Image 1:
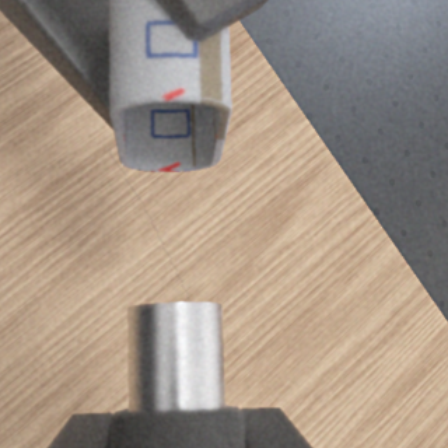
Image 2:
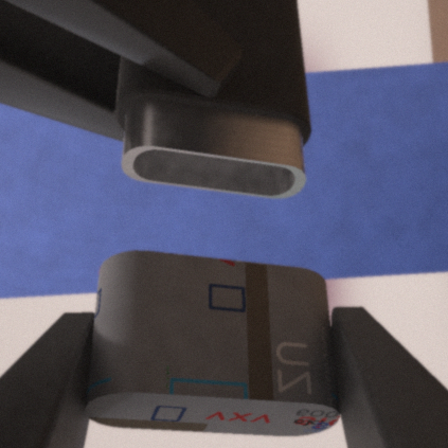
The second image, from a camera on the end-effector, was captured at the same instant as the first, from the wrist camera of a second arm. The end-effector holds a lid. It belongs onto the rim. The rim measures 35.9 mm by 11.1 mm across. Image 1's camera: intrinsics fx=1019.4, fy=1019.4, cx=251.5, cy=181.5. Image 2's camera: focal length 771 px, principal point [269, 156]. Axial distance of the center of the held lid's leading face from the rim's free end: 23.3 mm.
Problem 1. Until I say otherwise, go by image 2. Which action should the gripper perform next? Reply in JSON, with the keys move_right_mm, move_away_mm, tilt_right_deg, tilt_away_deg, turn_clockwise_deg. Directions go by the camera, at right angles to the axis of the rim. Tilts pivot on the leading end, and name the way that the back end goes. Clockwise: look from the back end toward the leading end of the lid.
{"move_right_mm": 0.2, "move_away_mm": 0.0, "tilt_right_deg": 0, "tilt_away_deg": 0, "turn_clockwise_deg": 0}
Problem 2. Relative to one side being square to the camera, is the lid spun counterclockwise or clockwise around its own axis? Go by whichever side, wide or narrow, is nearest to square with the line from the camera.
Clockwise
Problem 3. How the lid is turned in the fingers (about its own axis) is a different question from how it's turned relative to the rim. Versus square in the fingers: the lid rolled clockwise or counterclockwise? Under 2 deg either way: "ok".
Clockwise
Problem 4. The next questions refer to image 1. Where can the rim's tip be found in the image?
[174, 315]
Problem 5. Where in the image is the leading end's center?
[170, 141]
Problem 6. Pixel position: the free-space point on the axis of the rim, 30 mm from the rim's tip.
[169, 93]
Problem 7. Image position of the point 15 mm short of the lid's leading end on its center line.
[168, 35]
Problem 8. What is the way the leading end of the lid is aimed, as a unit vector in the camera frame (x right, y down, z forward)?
[0.03, 0.98, -0.20]
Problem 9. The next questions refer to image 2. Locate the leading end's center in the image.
[215, 279]
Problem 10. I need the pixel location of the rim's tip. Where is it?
[215, 173]
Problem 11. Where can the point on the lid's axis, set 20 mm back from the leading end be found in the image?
[215, 391]
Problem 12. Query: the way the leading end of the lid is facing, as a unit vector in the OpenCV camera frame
[-0.05, -0.78, 0.62]
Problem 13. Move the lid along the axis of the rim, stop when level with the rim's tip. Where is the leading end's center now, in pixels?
[214, 173]
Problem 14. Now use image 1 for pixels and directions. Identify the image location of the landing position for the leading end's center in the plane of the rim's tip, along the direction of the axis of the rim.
[174, 314]
